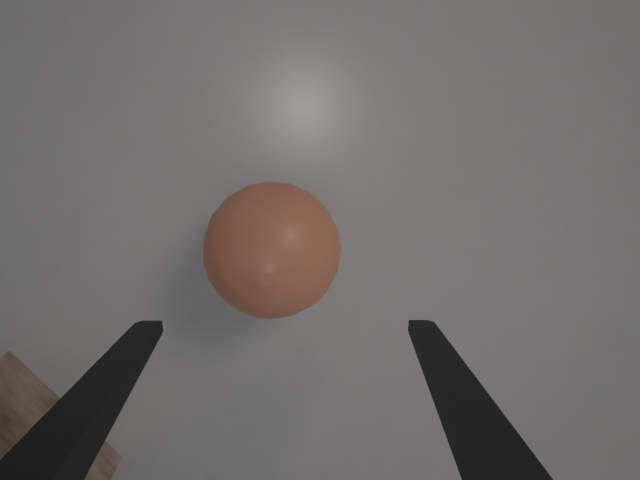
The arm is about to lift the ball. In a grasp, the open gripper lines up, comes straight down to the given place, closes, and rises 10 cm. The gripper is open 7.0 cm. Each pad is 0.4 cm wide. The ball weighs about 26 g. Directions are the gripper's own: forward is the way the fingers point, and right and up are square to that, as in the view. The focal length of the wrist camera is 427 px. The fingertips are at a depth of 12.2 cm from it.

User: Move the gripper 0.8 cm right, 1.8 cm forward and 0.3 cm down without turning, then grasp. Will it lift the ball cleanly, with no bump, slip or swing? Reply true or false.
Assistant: false

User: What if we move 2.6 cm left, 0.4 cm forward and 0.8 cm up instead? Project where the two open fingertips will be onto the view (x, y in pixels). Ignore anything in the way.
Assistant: (71, 292) and (317, 292)

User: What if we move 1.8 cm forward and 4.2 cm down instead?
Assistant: (192, 401) and (387, 399)
